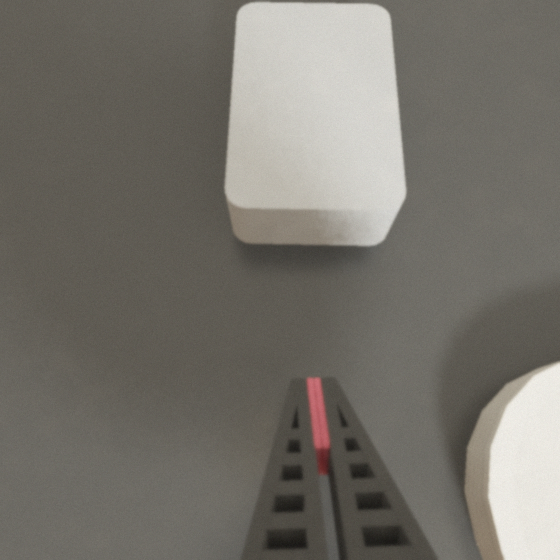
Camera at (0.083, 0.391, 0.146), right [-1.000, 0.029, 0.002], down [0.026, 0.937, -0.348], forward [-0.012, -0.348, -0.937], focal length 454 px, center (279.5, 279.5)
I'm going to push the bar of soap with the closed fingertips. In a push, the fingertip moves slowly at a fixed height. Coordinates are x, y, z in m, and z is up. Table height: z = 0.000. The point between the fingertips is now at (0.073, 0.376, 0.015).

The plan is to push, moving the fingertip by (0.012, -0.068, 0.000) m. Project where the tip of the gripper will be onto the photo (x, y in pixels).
(265, 183)

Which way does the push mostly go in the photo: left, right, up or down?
up

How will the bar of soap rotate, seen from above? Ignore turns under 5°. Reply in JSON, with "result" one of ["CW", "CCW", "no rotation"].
{"result": "CW"}

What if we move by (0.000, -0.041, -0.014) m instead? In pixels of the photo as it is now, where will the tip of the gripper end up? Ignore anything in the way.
(303, 274)

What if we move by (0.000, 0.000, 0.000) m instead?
(313, 392)
